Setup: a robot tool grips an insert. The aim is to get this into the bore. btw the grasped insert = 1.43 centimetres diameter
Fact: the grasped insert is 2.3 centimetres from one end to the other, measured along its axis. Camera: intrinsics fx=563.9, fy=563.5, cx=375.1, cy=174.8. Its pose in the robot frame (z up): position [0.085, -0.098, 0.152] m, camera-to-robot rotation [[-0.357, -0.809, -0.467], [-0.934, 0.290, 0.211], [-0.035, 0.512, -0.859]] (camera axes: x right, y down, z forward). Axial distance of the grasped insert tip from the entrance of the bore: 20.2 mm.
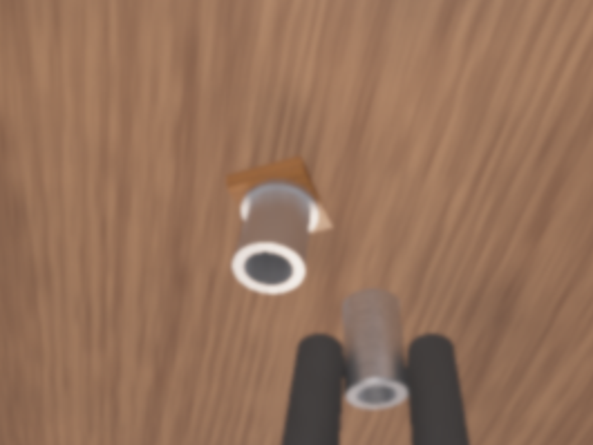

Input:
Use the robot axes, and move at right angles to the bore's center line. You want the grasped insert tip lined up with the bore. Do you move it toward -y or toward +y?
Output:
+y

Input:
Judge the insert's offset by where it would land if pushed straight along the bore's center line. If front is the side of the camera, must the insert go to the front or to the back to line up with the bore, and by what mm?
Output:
To the back, 12.4 mm.

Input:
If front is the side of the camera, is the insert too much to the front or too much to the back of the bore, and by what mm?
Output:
Too much to the front, 12.4 mm.

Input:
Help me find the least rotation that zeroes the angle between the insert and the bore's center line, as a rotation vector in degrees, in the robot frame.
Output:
[-1, 7, 0]

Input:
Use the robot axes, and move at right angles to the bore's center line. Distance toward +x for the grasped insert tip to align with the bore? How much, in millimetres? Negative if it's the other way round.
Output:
2.7

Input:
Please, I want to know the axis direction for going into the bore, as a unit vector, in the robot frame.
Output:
[0.12, -0.01, -0.99]

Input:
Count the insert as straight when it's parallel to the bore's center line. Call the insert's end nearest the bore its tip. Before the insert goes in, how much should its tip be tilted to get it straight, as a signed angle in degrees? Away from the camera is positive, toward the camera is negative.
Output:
+6°

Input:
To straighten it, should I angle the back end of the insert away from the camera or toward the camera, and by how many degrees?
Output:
Toward the camera, 6 degrees

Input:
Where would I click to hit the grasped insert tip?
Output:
(371, 305)

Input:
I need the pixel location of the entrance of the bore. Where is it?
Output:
(268, 269)

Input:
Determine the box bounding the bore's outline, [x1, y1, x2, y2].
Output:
[242, 250, 294, 286]

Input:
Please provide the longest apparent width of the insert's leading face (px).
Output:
57

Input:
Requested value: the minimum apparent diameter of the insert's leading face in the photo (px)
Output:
32

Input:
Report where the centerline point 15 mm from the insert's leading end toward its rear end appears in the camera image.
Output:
(374, 361)

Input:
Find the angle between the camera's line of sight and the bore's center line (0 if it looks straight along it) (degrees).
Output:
48

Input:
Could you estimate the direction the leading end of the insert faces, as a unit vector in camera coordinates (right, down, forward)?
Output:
[-0.06, -0.69, 0.72]

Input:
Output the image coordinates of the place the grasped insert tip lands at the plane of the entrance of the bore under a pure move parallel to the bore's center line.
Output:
(371, 247)
